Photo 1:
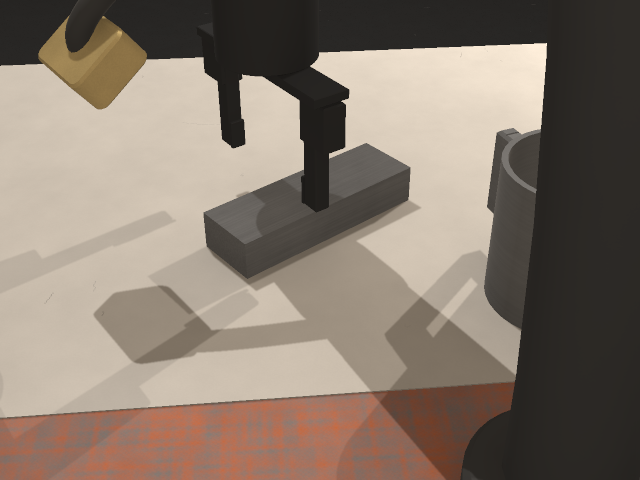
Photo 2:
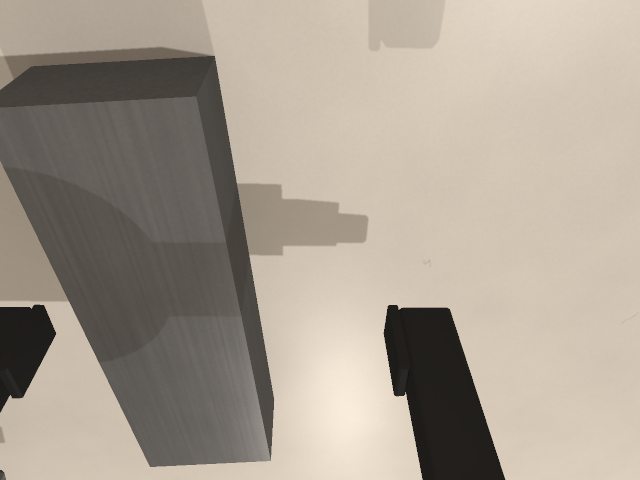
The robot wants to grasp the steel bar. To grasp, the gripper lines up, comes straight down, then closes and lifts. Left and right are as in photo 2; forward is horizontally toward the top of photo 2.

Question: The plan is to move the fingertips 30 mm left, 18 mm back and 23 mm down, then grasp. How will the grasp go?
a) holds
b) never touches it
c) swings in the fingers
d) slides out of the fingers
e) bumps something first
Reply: a

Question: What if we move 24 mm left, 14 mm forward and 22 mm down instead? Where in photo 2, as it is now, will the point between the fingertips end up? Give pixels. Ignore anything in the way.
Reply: (131, 218)

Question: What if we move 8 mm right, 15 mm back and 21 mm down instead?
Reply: (261, 302)
